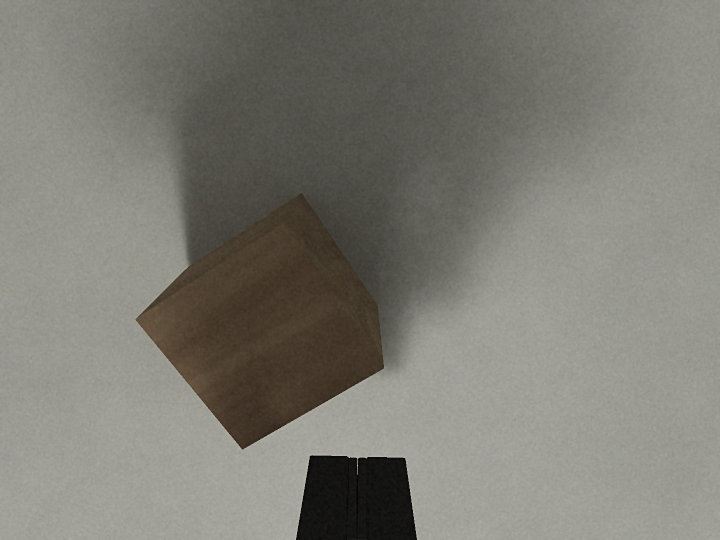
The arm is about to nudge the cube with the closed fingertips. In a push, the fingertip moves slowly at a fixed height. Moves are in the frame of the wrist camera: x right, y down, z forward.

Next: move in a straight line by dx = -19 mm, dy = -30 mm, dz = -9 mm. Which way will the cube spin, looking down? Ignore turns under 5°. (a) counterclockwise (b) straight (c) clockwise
c

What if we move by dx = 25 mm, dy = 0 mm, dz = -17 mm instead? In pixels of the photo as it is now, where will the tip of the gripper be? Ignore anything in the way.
(469, 497)

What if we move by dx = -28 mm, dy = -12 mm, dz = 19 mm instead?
(258, 401)

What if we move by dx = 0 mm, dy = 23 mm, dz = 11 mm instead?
(357, 539)

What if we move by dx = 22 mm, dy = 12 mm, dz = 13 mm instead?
(436, 496)
